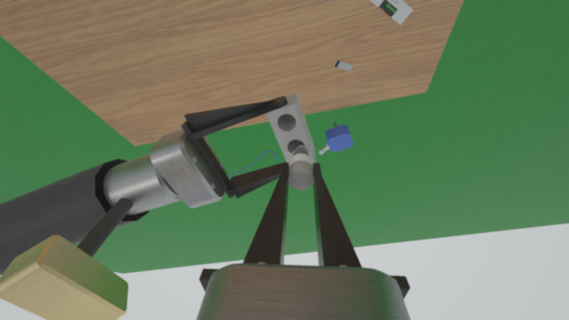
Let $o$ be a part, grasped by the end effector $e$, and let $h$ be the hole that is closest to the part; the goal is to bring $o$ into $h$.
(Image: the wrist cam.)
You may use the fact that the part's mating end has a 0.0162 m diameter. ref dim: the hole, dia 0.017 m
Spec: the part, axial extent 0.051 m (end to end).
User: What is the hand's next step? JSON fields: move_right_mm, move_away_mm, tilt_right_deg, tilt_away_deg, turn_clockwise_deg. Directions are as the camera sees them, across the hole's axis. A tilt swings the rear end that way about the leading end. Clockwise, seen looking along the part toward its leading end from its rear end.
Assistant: {"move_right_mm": -4.6, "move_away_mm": 0.8, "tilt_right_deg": 0, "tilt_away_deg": 0, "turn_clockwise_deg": 0}
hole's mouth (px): x=296, y=147
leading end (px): x=300, y=146
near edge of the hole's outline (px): x=296, y=139
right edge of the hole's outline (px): x=305, y=147
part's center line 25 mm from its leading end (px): x=301, y=161
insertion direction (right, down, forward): [0.05, -0.56, 0.83]
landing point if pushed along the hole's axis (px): x=300, y=146
